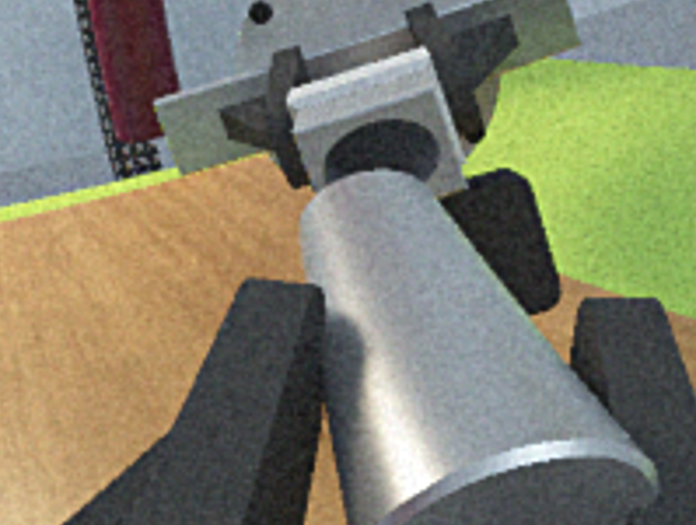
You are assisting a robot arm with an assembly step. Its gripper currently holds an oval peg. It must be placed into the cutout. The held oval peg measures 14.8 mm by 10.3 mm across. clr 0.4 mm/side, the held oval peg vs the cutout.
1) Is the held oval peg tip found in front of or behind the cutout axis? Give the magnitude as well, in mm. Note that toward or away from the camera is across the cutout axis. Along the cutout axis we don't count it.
Behind, 0.4 mm

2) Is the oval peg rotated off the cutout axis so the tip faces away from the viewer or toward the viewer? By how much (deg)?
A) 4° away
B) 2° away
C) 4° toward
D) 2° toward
B

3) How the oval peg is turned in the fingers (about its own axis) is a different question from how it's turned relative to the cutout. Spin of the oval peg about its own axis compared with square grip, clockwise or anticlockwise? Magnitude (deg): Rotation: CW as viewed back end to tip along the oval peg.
Anticlockwise, 20°

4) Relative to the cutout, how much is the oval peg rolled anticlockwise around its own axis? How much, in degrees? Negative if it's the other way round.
-1

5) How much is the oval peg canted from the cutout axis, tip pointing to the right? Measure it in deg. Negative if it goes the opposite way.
-6

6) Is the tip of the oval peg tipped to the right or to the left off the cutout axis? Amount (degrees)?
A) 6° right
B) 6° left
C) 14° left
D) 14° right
B

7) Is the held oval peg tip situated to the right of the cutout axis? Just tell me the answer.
No

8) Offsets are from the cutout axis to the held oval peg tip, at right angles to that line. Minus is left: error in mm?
-2.5 mm

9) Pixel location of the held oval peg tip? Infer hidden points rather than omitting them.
[366, 217]

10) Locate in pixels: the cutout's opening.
[381, 162]

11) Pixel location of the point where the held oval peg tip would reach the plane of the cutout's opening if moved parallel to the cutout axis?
[362, 166]

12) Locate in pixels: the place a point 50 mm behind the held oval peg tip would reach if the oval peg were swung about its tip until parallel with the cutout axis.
[391, 502]
